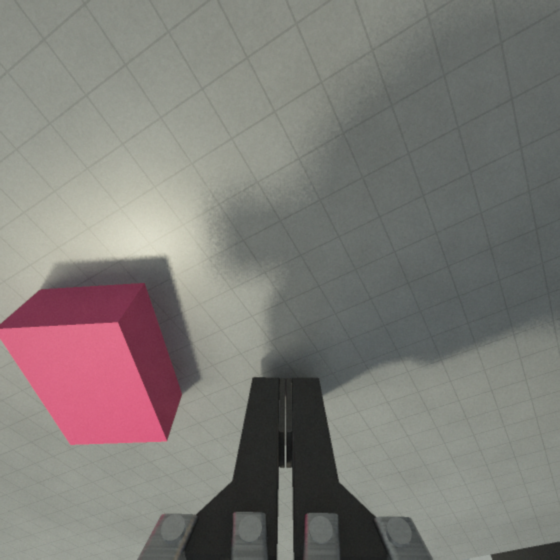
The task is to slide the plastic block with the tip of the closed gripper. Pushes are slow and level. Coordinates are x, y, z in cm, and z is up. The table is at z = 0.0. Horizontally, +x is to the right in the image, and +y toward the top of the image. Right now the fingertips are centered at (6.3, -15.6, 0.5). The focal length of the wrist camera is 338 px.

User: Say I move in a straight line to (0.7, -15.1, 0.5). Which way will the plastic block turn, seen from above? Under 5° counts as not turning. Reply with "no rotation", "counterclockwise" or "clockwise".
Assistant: clockwise

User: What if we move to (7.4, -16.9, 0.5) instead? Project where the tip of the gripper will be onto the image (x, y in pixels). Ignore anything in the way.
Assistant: (317, 423)

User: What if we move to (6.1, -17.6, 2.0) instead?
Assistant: (280, 480)
